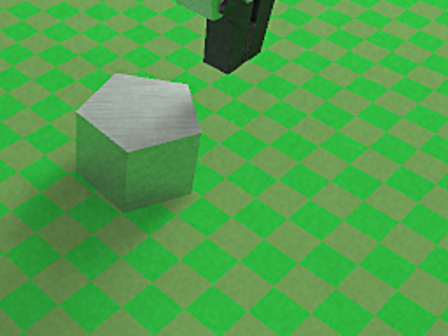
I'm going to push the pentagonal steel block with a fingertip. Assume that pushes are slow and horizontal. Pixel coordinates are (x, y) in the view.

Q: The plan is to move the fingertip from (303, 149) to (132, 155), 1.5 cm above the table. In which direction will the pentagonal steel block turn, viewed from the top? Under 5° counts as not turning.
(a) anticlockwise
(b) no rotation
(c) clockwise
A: c

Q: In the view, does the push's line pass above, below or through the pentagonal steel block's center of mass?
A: Below it

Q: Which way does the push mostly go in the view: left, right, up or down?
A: left
